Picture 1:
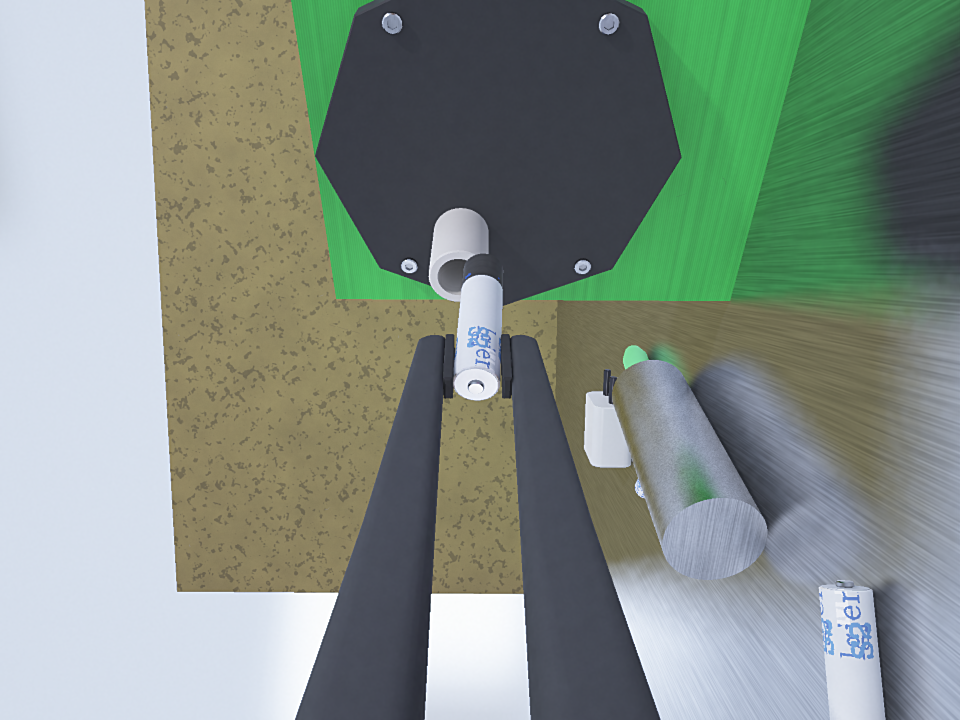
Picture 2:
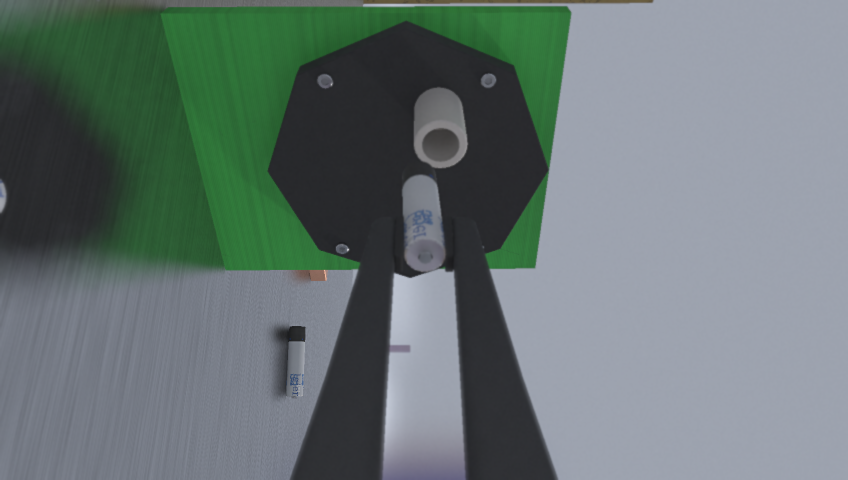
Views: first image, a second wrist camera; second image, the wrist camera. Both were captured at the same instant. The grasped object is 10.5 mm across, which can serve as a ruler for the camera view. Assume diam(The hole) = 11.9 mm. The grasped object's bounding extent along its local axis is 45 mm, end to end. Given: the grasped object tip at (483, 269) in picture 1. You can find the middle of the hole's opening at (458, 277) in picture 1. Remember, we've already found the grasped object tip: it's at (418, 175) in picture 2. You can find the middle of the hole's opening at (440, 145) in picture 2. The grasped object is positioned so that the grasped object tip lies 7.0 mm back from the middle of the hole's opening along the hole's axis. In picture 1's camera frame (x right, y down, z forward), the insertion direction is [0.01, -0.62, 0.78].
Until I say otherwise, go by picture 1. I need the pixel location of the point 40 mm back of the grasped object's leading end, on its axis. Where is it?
(476, 372)
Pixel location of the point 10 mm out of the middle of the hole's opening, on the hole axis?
(457, 297)
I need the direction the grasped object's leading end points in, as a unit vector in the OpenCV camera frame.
[0.04, -0.67, 0.74]
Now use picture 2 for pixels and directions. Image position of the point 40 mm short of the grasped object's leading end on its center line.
(424, 246)
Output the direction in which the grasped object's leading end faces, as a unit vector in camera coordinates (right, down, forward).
[-0.04, -0.55, 0.84]
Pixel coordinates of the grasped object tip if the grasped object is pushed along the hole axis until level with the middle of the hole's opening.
(418, 164)
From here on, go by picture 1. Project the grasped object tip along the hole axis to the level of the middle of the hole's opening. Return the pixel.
(483, 256)
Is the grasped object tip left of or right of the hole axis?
right
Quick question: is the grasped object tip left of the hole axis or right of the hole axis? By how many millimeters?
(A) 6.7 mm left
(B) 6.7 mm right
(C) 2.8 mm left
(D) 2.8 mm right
B
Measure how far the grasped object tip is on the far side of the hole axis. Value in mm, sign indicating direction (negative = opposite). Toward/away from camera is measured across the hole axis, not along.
-7.1
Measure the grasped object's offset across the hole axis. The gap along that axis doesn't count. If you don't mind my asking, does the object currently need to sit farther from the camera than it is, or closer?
farther
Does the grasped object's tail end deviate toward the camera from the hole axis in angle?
no
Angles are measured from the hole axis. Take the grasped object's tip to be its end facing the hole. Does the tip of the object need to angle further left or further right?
Further left
